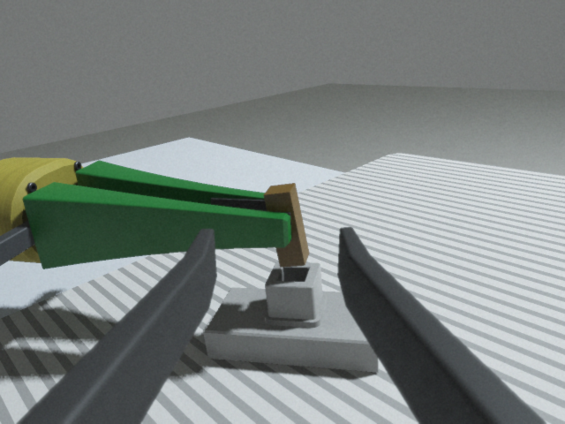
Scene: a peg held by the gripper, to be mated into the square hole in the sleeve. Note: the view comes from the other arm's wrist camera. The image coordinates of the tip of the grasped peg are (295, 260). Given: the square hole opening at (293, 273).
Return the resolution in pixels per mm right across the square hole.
2.1

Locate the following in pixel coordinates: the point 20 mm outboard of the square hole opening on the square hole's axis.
(289, 235)

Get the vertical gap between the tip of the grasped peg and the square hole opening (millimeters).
7.0 mm

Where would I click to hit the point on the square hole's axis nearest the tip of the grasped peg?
(291, 260)

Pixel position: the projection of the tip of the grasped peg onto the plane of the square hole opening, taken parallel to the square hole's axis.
(296, 273)

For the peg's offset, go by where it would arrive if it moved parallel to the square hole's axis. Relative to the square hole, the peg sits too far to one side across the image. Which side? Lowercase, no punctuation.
right

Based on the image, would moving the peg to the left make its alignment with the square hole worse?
No

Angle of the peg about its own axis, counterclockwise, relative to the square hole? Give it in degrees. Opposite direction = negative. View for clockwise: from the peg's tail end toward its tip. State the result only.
0

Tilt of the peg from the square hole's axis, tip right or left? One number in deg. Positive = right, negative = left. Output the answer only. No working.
6

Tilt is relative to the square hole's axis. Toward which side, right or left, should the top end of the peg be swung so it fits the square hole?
right

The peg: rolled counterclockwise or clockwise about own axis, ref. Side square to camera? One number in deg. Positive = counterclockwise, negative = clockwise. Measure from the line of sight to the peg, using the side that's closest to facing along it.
-17
